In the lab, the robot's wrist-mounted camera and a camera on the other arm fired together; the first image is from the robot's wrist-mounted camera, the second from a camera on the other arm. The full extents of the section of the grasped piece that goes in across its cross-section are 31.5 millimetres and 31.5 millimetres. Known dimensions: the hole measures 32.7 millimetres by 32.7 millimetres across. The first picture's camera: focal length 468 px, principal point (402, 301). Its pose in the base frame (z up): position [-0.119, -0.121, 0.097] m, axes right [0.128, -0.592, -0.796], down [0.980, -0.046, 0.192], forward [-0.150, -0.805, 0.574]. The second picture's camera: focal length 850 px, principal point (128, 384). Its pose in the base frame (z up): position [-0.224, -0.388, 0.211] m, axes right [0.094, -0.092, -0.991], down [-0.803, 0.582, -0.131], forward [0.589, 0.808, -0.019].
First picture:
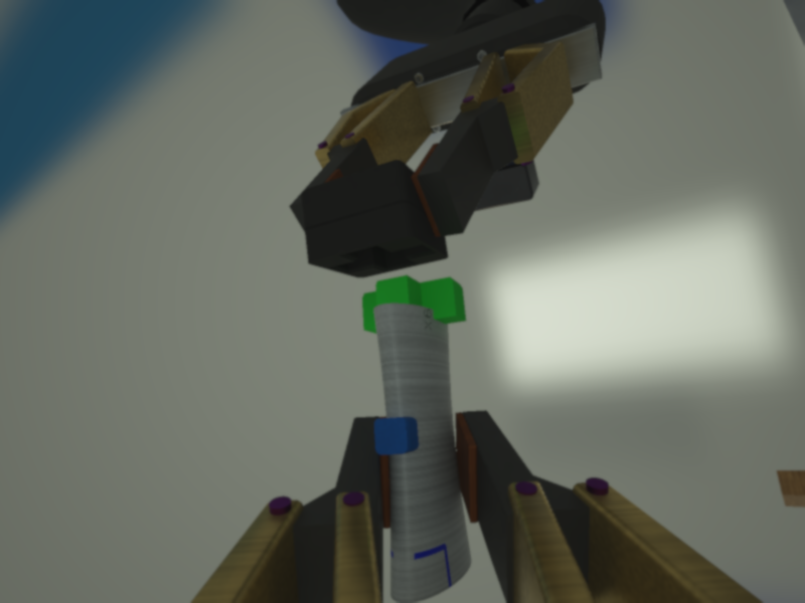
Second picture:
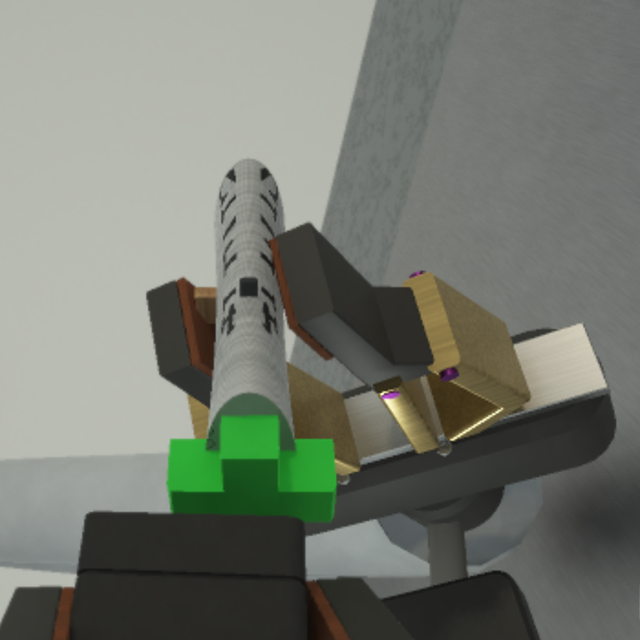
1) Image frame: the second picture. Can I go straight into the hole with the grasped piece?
No. Swing the grasped piece's tail end 6.0 degrees towards the camera, pivoting on its leading end. Shift the grasped piece 9 mm left. Then guide it straight in.
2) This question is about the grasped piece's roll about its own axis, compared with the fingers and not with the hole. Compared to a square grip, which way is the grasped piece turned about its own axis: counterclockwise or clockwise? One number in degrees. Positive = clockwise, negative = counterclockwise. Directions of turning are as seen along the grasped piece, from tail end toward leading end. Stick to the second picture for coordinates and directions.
-25.7
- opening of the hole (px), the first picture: (382, 260)
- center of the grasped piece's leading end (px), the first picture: (411, 288)
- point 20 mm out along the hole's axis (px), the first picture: (389, 318)
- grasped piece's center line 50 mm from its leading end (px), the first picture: (424, 447)
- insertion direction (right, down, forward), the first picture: [-0.13, -0.98, 0.15]
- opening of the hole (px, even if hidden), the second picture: (199, 561)
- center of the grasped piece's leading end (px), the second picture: (250, 507)
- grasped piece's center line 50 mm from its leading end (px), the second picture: (250, 325)
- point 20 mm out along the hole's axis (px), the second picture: (204, 468)
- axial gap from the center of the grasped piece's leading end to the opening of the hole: 12 mm
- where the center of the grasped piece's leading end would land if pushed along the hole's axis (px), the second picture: (250, 564)
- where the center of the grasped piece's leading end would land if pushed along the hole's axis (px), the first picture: (406, 254)
